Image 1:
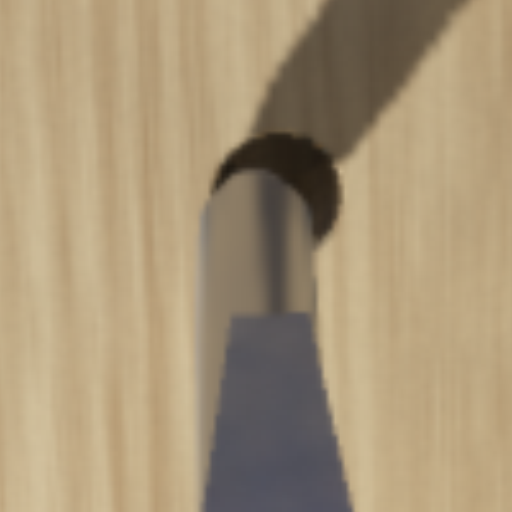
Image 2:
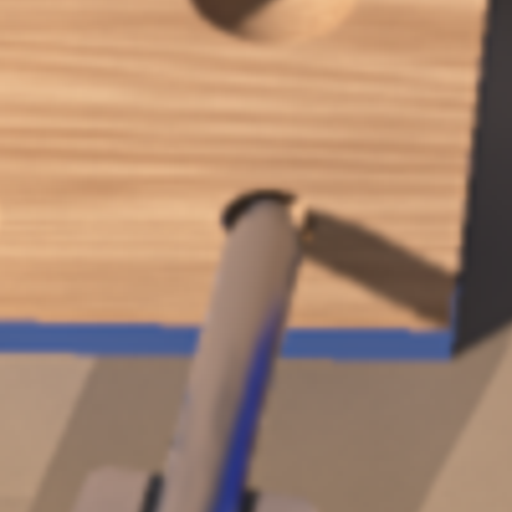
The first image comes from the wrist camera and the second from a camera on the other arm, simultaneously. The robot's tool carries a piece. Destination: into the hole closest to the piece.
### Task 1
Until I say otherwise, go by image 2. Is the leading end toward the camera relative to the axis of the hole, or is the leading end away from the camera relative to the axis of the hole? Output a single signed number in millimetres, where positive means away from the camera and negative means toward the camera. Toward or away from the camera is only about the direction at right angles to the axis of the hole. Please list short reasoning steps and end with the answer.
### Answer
Image 2: leading end at [271, 214], hole at [269, 220]
Image 1: leading end at [254, 196], hole at [278, 196]
Let g be the gap along the axis, d the offset away from image 2's camera, and s the offset to the right in image 2
s ≈ 0.3 mm
In image 2 it looks -0.6 mm out along the axis: 0.77 g + 0.63 d = -0.6
In image 1 it looks -1.6 mm across the axis (right is positive): 1.0 d - 0.01 s = -1.6
Solving: g = 0.5 mm, d = -1.6 mm
Answer: -1.6

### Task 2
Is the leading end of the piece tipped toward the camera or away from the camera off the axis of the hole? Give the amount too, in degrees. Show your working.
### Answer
If it were straight, the piece would be seen about 51° from end-on
It's seen about 52° from end-on
Its back end leans 52 - 51 = 1° away from the camera, so its leading end points toward the camera
Answer: Toward, 1°

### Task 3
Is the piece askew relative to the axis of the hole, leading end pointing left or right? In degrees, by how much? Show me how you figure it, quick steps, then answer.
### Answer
Leading end at [271, 214]
30 mm back along its center line: [210, 468]
If it were straight, that would be at [267, 471]
The difference has a component of 56.9 px left
At about 11.04 px/mm, that's 56.9 / 11.04 = 5.2 mm
Its back end leans asin(5.2 / 30) = 10° that way, so its leading end points right
Answer: Right, 10°
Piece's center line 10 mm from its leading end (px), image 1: [256, 268]
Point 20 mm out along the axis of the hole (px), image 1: [279, 297]
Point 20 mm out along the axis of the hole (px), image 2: [266, 387]
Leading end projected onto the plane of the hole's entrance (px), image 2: [272, 210]
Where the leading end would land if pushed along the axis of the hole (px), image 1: [254, 194]
